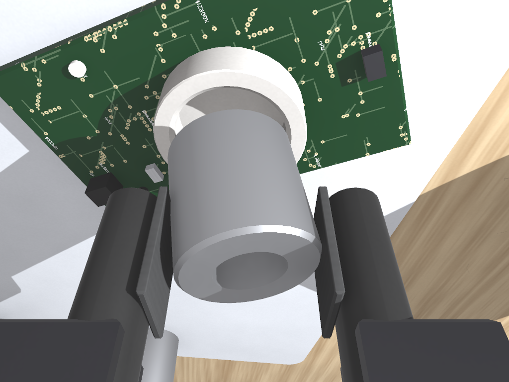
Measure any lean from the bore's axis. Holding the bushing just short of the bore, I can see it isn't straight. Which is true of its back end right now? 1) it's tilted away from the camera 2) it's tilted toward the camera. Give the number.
1
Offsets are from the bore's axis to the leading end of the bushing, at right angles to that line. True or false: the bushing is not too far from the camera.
True
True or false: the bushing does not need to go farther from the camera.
False
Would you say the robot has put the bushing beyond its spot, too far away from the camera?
No
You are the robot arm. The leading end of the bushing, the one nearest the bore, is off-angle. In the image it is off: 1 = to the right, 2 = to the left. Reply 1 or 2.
2
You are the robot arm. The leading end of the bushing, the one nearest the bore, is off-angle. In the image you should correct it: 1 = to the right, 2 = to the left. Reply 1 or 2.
1
